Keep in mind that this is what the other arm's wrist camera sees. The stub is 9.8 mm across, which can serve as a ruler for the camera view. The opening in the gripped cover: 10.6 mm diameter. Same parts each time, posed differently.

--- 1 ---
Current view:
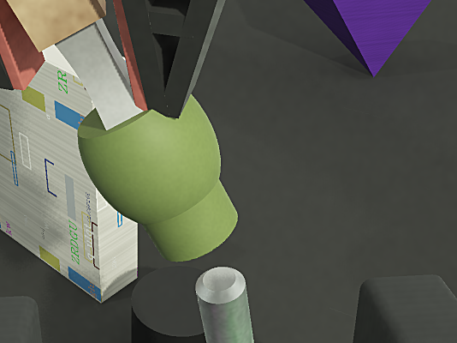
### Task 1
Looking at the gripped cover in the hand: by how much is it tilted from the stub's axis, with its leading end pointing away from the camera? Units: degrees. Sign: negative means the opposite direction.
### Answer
-10
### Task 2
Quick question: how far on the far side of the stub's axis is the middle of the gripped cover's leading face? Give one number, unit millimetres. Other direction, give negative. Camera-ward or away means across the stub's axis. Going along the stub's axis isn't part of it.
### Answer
1
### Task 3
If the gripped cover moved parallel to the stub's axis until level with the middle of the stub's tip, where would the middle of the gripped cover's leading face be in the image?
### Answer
[206, 275]

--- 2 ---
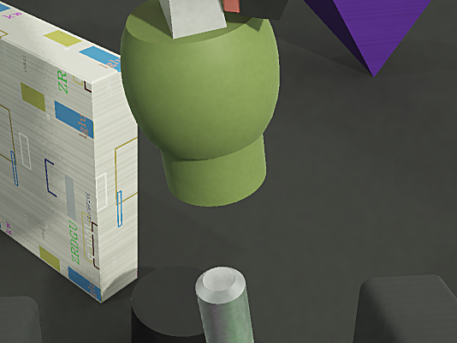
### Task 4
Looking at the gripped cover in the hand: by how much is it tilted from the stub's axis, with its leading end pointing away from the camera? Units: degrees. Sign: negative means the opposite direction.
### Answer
0
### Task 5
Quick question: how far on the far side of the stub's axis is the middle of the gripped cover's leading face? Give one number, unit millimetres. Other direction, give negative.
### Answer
-5
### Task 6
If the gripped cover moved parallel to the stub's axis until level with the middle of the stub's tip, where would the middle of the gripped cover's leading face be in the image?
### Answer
[235, 295]

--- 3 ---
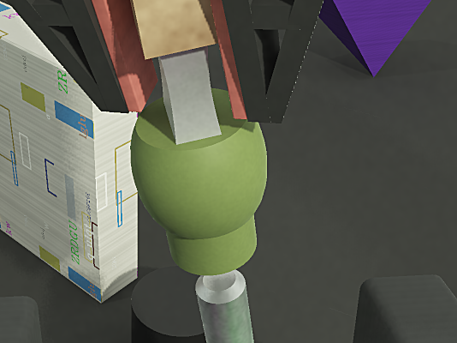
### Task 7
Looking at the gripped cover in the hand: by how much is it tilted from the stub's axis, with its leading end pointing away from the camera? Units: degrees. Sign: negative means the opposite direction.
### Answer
0
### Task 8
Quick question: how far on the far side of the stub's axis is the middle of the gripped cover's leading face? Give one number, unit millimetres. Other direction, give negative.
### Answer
0
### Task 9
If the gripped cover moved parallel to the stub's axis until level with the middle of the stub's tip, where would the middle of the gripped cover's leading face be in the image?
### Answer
[219, 278]

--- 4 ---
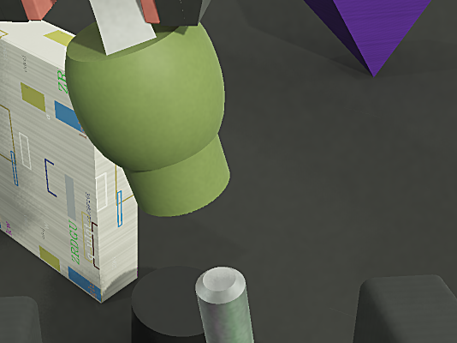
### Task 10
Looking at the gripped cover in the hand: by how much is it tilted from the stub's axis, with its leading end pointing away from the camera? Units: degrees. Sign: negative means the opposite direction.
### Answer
-4
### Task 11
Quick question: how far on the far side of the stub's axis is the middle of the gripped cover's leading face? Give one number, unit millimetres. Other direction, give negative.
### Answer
-4
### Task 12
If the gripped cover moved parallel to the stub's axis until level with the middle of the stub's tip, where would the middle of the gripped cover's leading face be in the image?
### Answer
[204, 297]

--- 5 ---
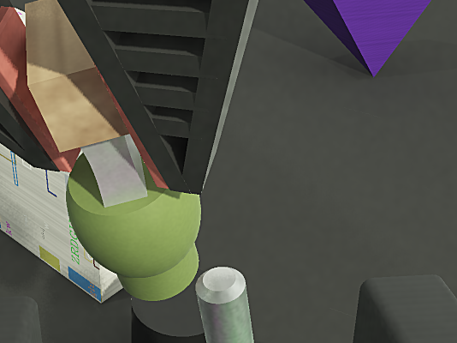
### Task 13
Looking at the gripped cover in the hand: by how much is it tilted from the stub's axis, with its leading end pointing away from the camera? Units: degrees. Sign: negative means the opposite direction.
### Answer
11
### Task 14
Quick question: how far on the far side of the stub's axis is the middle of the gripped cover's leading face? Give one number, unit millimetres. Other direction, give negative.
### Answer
4
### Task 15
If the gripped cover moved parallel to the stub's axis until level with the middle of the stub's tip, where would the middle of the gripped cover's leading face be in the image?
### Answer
[161, 276]

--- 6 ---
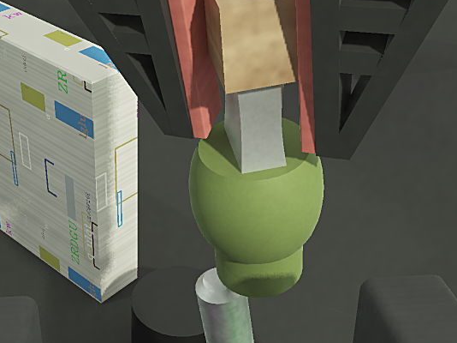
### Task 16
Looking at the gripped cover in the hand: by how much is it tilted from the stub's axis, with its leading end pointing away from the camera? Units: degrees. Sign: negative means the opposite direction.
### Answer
1
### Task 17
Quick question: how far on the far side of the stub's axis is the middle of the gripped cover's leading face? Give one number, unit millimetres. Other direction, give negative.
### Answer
-1
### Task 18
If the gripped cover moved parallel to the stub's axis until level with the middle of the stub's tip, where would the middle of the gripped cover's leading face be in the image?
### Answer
[260, 278]

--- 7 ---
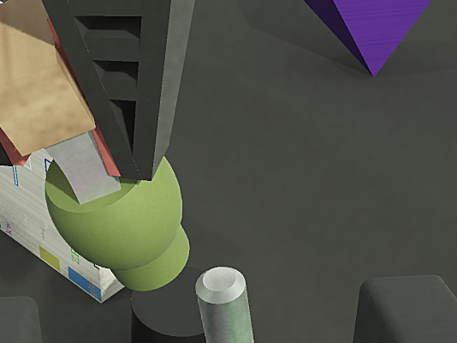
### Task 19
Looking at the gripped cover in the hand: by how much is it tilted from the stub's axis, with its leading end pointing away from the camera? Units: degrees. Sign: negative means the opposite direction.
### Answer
12
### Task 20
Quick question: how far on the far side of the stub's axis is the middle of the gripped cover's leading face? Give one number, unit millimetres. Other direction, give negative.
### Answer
6
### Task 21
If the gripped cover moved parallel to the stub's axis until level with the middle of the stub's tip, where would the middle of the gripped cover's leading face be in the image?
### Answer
[154, 269]

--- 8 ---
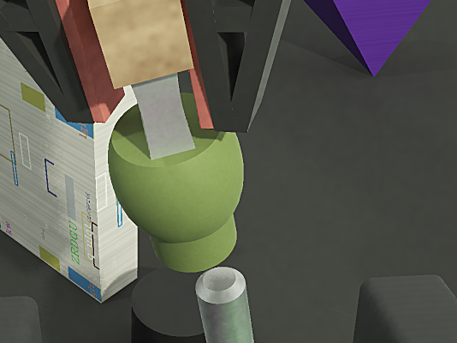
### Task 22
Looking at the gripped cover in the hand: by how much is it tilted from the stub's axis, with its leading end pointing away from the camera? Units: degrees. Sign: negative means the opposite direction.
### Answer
7
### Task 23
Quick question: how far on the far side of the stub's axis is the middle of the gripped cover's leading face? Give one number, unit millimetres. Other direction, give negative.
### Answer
4
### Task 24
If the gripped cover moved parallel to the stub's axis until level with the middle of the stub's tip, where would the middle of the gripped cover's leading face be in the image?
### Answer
[200, 268]
